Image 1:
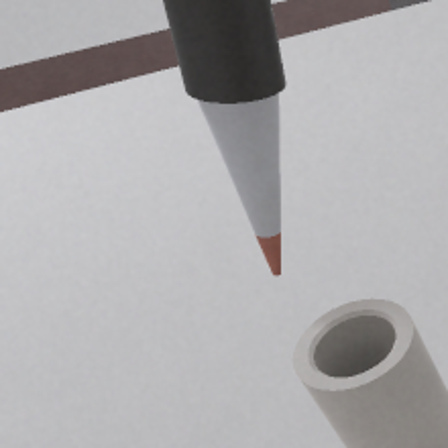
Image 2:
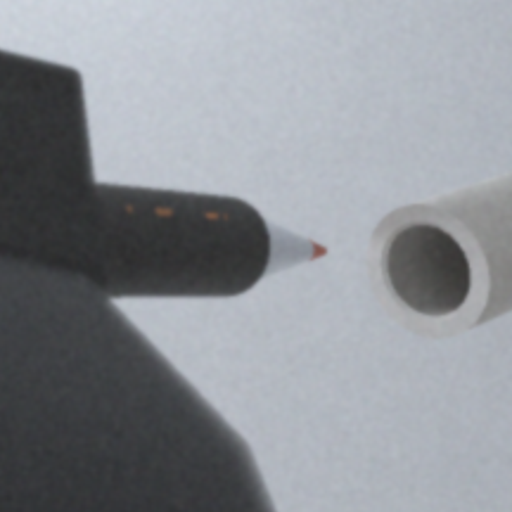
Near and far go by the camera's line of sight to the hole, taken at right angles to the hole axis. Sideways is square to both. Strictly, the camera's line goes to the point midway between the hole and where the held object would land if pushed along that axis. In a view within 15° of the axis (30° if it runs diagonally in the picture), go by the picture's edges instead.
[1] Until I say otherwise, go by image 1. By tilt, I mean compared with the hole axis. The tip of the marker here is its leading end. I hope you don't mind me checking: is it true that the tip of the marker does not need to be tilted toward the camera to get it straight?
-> Yes
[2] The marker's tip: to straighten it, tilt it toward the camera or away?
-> Away, by 4°.
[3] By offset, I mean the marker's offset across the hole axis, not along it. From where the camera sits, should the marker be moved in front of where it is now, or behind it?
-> in front
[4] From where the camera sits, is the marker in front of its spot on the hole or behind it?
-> behind
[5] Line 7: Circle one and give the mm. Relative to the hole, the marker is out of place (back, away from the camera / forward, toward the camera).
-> Back, away from the camera, 8.2 mm
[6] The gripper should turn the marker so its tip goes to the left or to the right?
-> So the tip goes to the right.
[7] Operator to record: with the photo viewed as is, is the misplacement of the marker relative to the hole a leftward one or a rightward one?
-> Leftward
